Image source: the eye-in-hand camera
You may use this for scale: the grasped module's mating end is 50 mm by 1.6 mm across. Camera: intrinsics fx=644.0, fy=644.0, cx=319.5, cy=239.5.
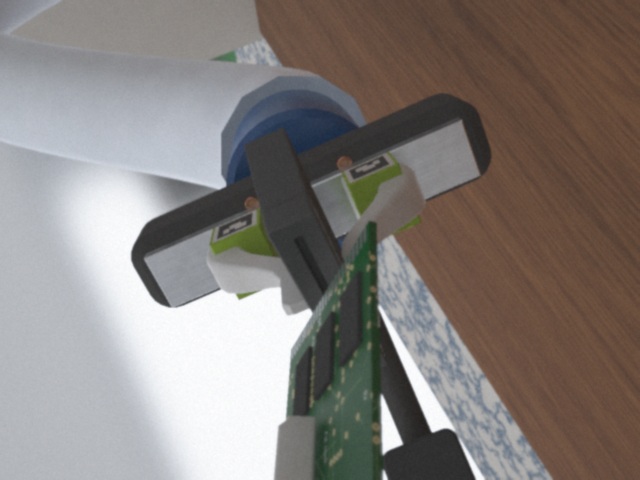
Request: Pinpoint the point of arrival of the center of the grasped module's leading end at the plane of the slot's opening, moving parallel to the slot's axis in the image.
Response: (320, 269)
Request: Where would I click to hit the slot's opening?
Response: (335, 307)
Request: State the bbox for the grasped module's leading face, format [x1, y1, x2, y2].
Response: [291, 221, 375, 348]
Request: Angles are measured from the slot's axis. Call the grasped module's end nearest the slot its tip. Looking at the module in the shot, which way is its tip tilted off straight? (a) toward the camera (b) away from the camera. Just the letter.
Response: a
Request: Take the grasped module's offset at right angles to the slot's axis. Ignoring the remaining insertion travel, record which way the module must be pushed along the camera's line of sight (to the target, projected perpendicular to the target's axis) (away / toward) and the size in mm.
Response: Away, 13.7 mm
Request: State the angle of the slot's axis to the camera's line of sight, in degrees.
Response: 48
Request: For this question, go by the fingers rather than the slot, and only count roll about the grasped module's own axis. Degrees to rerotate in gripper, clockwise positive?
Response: -19°
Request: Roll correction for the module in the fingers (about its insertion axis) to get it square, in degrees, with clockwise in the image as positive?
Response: -19°
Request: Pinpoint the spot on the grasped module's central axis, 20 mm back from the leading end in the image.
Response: (325, 375)
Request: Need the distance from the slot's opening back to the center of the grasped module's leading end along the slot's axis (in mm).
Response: 7.6
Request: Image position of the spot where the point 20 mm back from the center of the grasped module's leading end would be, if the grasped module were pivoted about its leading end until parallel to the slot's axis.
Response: (352, 364)
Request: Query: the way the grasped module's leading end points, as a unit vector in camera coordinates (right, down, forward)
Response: [0.04, -0.76, 0.65]
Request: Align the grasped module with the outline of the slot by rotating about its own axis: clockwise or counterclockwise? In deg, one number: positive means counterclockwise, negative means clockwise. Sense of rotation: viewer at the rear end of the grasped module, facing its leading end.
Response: +38
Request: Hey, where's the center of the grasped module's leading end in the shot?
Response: (328, 293)
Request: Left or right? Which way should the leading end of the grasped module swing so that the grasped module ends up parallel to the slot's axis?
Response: Left
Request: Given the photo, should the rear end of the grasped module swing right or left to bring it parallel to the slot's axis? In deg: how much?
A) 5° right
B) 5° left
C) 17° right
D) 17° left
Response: C
